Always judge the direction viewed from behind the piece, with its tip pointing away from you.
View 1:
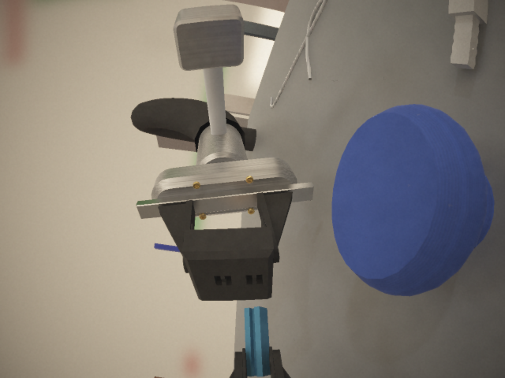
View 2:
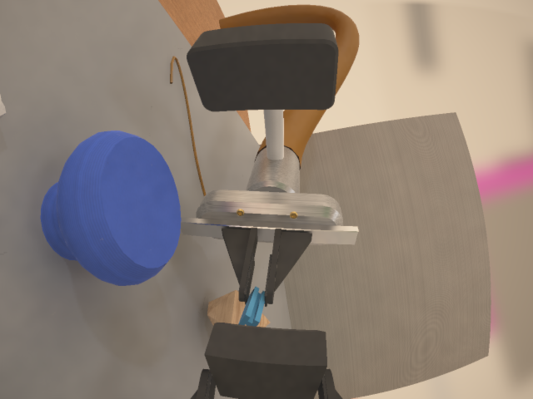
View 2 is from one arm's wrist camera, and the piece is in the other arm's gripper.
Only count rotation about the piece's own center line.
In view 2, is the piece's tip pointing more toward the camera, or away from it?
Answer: toward

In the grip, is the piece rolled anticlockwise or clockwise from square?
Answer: anticlockwise

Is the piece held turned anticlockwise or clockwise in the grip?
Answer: anticlockwise
